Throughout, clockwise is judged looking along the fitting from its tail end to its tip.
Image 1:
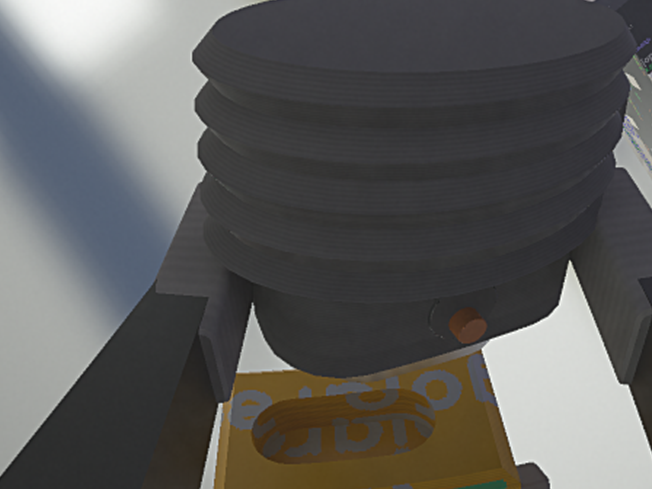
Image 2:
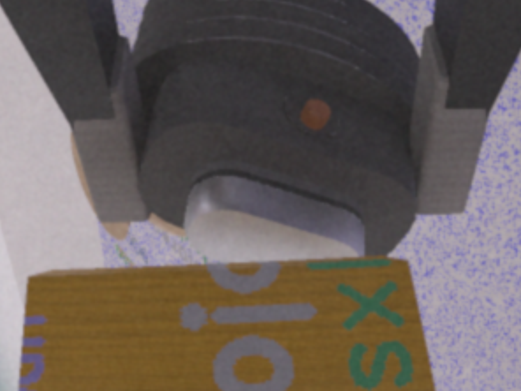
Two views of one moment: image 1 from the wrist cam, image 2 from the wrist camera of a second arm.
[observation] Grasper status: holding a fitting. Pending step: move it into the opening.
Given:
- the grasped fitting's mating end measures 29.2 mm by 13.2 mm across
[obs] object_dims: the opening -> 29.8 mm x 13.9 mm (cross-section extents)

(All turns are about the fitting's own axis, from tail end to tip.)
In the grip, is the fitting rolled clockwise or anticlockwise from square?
anticlockwise

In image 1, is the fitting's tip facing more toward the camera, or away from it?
away

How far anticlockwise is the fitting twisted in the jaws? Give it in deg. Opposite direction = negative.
23
